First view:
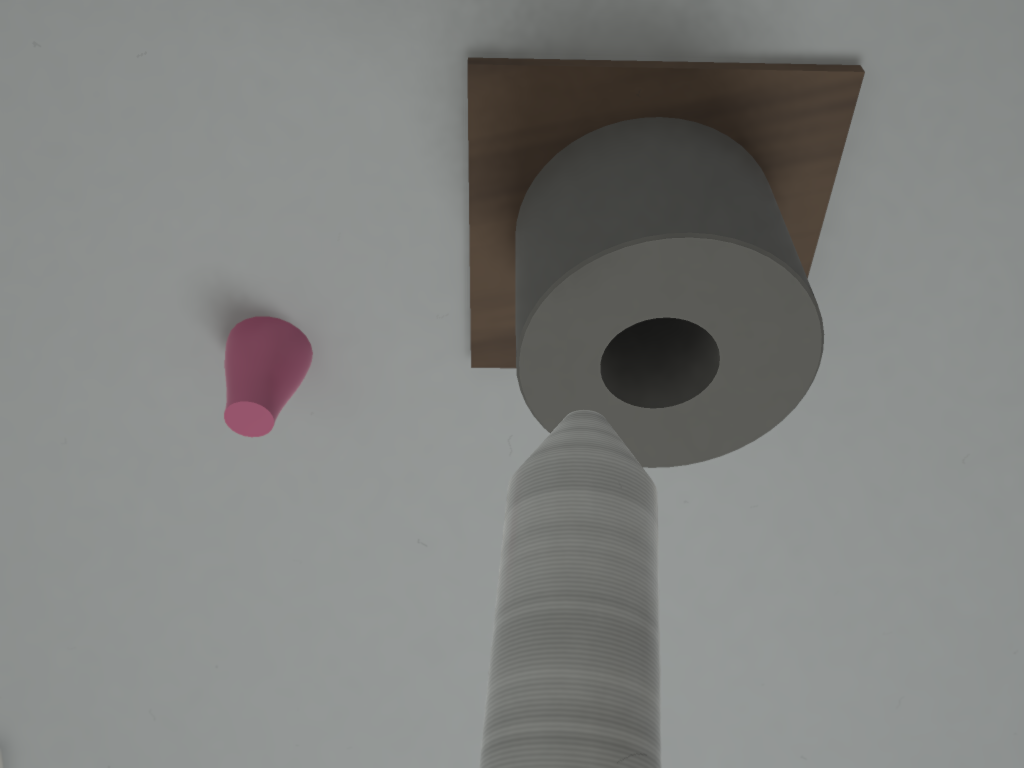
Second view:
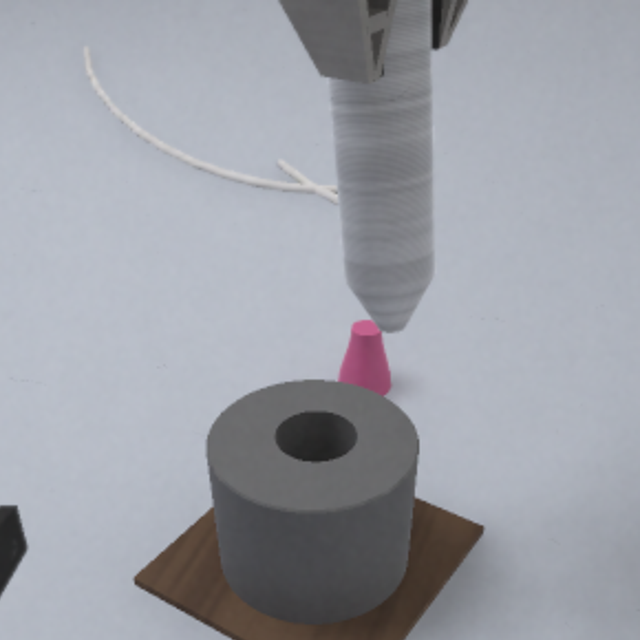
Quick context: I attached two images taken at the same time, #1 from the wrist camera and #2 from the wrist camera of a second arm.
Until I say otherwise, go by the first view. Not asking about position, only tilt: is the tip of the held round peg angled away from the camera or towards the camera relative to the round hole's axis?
Towards
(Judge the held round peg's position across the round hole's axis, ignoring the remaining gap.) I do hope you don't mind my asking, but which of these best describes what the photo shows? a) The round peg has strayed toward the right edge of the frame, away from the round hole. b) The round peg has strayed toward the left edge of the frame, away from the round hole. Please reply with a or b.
b
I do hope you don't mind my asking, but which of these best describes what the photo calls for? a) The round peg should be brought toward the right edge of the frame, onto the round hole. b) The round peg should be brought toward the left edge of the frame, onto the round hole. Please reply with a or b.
a
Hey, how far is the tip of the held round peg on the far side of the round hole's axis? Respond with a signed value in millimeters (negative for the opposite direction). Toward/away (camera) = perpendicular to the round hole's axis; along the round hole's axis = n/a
-14
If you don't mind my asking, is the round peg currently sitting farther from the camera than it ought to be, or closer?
closer
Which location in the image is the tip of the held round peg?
[585, 422]
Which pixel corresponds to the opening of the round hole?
[659, 364]
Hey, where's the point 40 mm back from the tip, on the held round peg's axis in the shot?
[573, 691]
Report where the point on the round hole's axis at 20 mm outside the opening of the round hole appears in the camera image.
[674, 446]
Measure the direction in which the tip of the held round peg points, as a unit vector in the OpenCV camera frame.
[0.08, -0.78, 0.62]
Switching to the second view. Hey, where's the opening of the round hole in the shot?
[316, 435]
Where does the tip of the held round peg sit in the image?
[392, 327]
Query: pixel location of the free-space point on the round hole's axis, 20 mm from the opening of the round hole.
[315, 368]
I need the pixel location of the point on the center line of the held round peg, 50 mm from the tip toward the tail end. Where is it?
[380, 87]
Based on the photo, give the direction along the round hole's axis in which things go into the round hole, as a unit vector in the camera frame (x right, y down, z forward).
[0.00, 0.71, 0.70]
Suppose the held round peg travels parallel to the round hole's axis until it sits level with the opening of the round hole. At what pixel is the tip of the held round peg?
[386, 419]
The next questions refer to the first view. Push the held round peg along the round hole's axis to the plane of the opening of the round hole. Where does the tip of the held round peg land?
[575, 311]
